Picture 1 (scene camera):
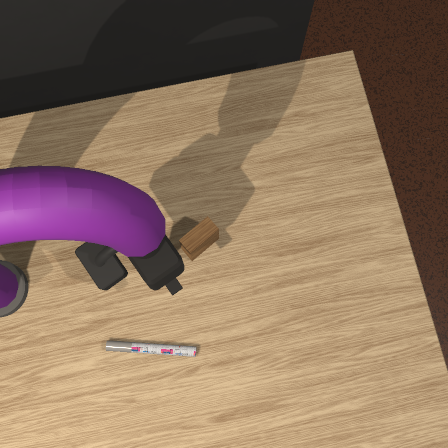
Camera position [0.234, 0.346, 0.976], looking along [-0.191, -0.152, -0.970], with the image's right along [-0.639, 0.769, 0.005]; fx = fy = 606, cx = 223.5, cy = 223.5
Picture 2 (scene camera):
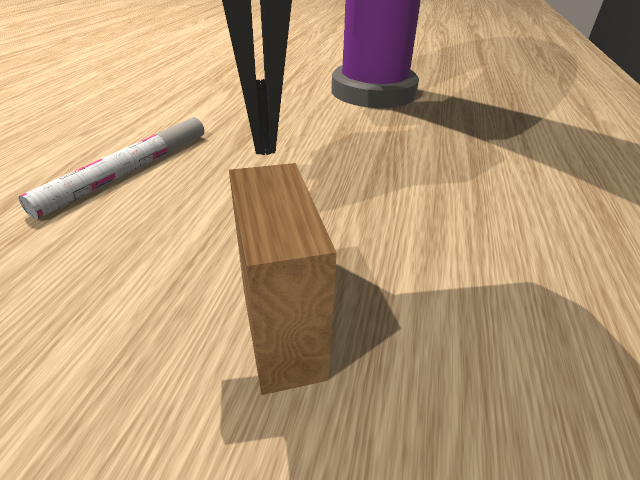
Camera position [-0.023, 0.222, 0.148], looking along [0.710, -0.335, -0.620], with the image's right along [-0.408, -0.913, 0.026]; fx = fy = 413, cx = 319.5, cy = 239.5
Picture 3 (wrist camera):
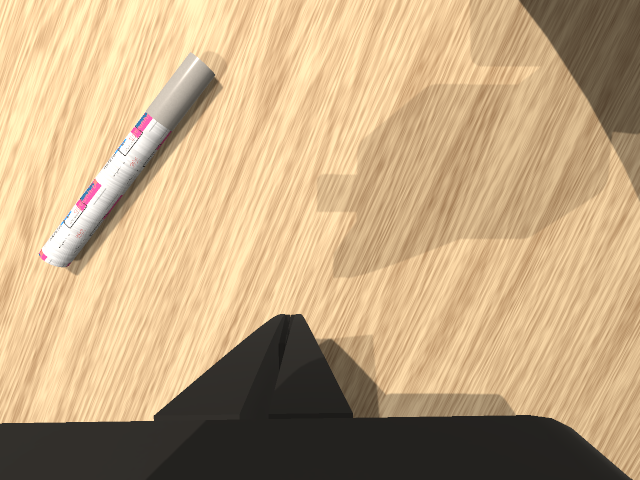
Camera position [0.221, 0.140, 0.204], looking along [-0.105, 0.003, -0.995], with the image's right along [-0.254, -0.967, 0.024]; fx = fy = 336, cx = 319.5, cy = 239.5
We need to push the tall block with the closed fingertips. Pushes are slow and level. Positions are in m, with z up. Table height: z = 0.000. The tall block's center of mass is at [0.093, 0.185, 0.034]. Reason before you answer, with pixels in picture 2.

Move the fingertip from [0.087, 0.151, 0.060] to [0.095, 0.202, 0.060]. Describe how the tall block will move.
Center of mass: [278, 276]
Path: [365, 213] to [227, 231]
The push is 0.060 m up, and the edge of the base is 0.014 m past the center of mass.
Tipping takes table friction over about 0.2, and most tables have more.
Answer: It starts to tip over.
